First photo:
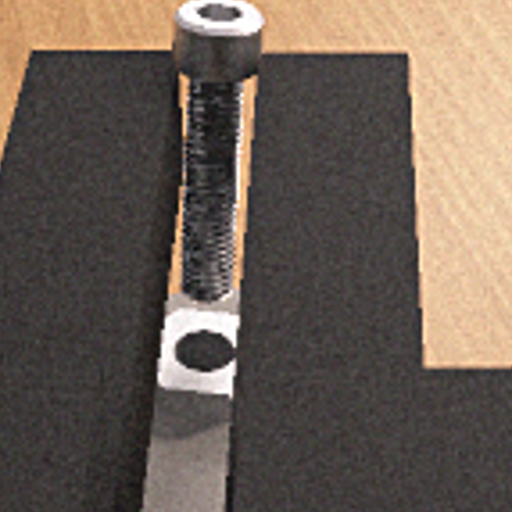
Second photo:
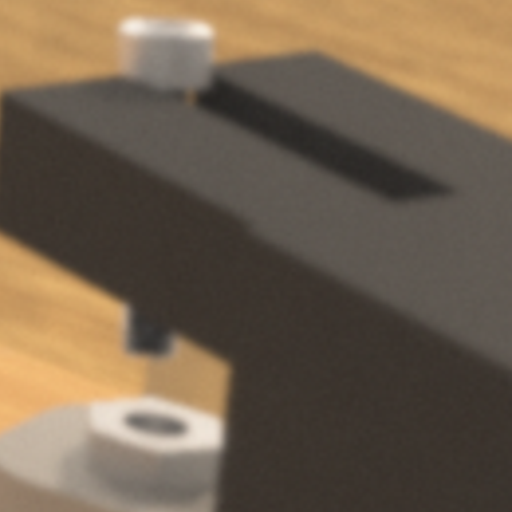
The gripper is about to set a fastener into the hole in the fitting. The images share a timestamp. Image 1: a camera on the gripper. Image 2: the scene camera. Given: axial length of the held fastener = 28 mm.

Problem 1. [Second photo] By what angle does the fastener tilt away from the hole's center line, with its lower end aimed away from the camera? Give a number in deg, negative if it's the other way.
-8
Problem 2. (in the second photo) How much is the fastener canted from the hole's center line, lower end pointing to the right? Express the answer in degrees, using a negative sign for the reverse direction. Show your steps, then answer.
Lower end at (148, 354)
20 mm back along its center line: (161, 115)
If it were straight, that would be at (184, 124)
The difference has a component of 24.5 px to the left
At about 12.2 px/mm, that's 24.5 / 12.2 = 2.0 mm
Its top leans asin(2.0 / 20) = 6° that way, so its lower end points to the right
Answer: 6
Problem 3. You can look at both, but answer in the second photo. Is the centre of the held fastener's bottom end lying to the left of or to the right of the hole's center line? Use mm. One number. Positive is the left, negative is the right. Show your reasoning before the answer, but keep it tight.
Lower end at (148, 354), hole at (156, 424)
Gap along the axis ≈ 5.4 mm
Pushed straight in, it lands at (139, 414)
Its miss has a component of 18.6 px to the left
Scale that way ≈ 12.01 px/mm
Offset = 18.6 / 12.01 = 1.5 mm
Answer: 1.5
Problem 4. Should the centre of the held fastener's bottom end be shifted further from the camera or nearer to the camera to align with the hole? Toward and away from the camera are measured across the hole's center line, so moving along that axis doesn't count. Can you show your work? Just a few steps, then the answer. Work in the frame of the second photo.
The second photo: lower end at (148, 354), hole at (156, 424)
The first photo: lower end at (206, 290), hole at (204, 350)
Let g be the gap along the axis, d the offset away from the second photo's camera, and s the offset to the right in the second photo
s ≈ -1.6 mm
In the second photo it looks 5.6 mm out along the axis: 0.94 g + 0.34 d = 5.6
In the first photo it looks 0.0 mm across the axis (right is positive): 0.67 d + 0.74 s = 0.0
Solving: g = 5.3 mm, d = 1.8 mm
Answer: nearer
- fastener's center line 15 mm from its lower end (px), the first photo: (212, 144)
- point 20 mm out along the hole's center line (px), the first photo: (208, 179)
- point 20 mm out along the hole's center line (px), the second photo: (192, 196)
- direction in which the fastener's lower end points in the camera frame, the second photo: [-0.05, 0.99, 0.15]
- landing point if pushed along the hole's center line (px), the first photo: (205, 334)
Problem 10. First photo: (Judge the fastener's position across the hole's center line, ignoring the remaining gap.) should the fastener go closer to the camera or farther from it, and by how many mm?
closer to the camera, 2.3 mm
